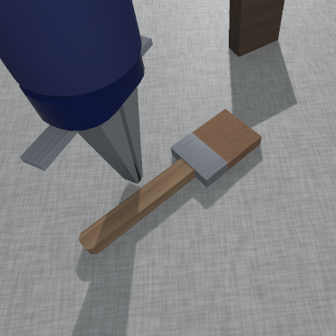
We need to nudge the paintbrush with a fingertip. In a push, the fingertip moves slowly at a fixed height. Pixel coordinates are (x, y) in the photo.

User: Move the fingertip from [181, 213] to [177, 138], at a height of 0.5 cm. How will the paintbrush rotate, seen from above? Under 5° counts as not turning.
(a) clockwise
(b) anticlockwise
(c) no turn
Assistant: a
